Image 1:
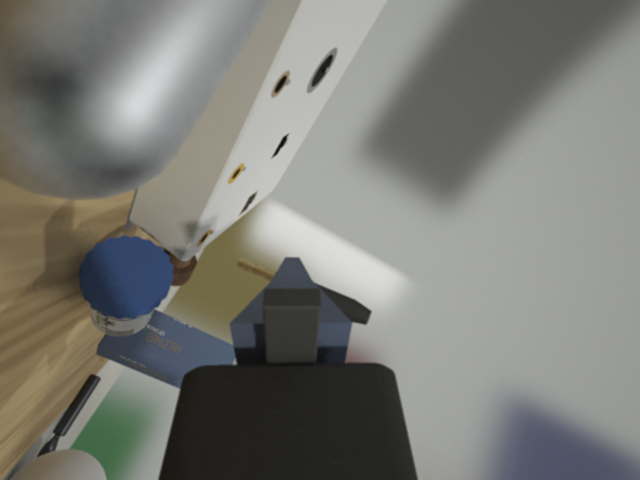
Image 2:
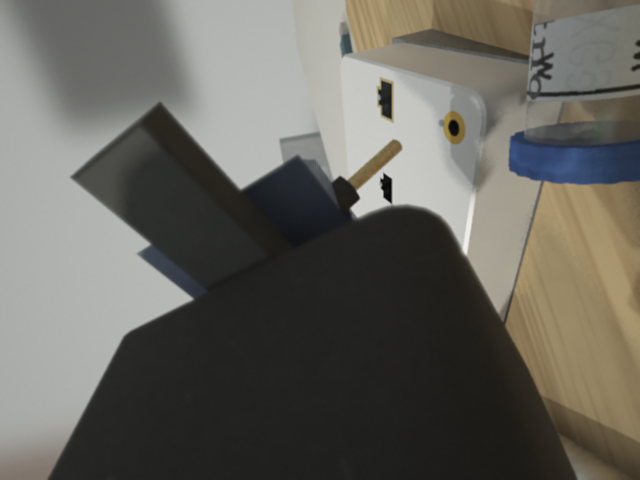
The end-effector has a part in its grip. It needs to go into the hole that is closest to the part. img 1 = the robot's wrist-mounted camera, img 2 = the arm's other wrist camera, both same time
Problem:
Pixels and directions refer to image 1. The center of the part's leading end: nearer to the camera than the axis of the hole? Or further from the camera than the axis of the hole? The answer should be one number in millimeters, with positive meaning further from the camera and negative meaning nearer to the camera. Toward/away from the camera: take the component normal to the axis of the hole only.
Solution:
0.4
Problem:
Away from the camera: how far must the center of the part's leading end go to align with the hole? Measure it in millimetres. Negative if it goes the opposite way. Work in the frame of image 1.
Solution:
-0.4
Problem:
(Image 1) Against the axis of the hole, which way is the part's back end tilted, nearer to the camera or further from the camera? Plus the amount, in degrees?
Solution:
Nearer, 22°
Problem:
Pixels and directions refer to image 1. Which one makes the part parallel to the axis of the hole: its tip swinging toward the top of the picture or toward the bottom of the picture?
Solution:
Up
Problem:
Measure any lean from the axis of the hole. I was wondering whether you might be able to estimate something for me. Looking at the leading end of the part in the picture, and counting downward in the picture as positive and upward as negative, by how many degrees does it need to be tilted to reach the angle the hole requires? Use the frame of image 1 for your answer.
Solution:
-12°
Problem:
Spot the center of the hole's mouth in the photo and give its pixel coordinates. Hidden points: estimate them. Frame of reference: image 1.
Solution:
(204, 237)
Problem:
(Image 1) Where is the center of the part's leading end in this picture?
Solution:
(239, 262)
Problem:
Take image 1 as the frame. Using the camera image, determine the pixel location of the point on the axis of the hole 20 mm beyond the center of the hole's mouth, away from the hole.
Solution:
(243, 268)
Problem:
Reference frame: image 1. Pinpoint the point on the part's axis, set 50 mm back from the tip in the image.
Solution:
(352, 310)
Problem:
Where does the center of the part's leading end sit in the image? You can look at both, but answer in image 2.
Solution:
(398, 143)
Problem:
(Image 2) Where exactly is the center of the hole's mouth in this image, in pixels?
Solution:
(453, 127)
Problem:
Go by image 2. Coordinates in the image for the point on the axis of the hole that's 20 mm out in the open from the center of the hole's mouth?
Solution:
(391, 146)
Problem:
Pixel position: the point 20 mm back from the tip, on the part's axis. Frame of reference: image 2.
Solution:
(344, 192)
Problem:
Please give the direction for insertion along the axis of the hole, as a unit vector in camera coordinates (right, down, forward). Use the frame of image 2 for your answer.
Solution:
[0.91, -0.32, 0.25]
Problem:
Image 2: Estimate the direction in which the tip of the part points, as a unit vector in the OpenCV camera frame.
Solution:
[0.74, -0.67, 0.06]
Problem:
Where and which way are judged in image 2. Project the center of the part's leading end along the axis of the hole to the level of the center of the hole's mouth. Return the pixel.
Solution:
(451, 128)
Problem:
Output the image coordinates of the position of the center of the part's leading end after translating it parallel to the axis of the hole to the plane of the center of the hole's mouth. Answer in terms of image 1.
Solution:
(205, 236)
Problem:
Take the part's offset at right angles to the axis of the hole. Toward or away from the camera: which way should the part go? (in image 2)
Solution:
Toward the camera
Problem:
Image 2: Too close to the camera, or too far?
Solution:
Too far.
